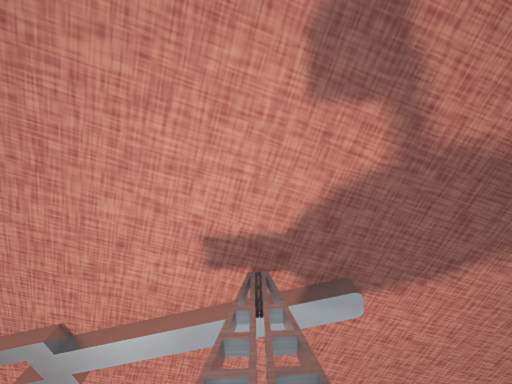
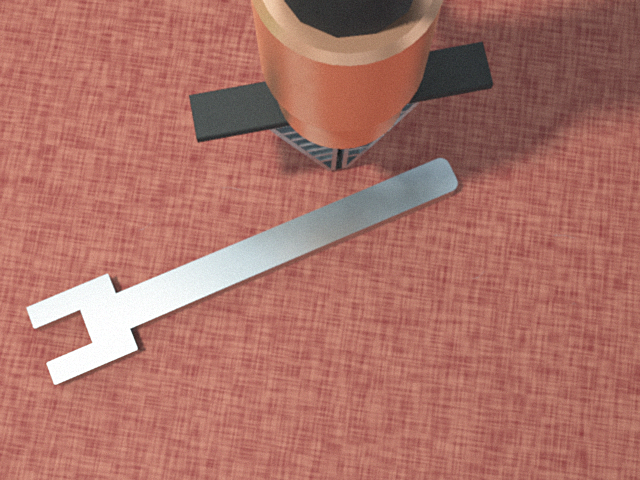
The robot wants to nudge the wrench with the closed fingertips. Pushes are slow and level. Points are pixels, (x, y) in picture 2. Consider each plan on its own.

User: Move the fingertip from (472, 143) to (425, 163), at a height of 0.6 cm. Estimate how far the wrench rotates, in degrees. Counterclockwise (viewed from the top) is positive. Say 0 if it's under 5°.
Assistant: 0

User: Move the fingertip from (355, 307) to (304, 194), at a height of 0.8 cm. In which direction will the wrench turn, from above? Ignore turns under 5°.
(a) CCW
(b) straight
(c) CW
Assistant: a

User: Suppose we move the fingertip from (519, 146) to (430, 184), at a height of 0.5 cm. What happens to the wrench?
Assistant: It slides along with almost no turn.

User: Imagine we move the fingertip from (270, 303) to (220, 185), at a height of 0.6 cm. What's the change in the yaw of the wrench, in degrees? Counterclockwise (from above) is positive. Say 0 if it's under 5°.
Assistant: 26

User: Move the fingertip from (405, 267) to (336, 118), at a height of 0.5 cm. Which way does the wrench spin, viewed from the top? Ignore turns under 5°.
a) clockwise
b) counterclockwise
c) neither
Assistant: b

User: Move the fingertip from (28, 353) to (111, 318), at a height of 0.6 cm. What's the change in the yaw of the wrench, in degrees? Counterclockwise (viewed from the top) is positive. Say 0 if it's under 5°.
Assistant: 0
